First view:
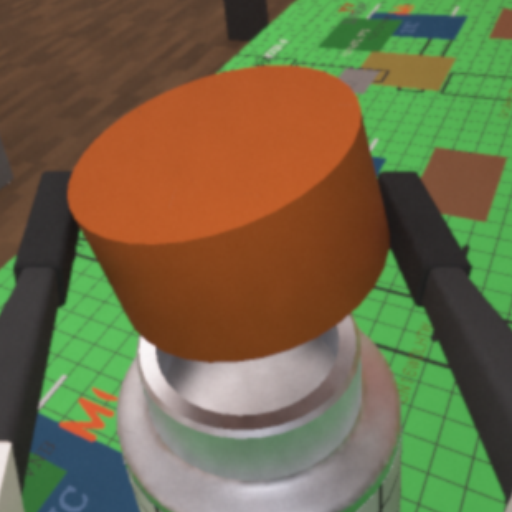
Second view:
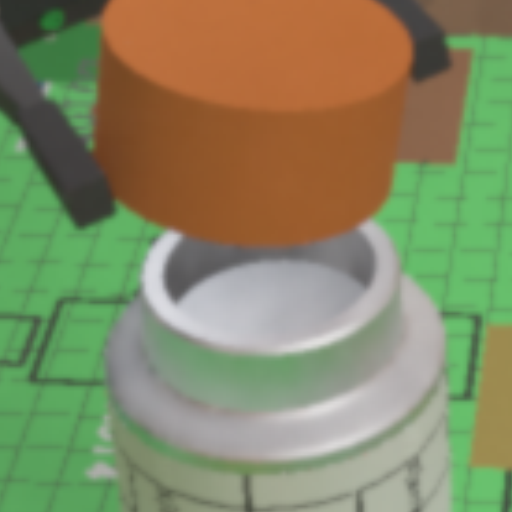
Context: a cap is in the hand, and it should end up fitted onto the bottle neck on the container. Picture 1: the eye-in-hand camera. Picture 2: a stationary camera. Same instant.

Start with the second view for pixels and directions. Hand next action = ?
Tilt the cap's upper end 10 degrees left and 3 degrees closer to the camera, pivoting on its lower end. Move the cap 3 mm right. Then slide it straight on.

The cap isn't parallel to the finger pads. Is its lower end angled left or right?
Left
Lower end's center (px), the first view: (249, 252)
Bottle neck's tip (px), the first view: (245, 336)
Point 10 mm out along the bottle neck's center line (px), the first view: (240, 304)
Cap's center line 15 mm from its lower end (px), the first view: (227, 196)
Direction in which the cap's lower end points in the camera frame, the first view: [0.33, 0.81, 0.48]
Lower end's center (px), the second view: (243, 165)
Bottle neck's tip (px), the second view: (269, 267)
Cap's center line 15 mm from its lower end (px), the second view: (251, 96)
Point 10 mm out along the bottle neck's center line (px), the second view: (266, 225)
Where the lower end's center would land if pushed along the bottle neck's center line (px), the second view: (252, 270)
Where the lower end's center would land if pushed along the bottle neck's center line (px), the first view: (260, 337)
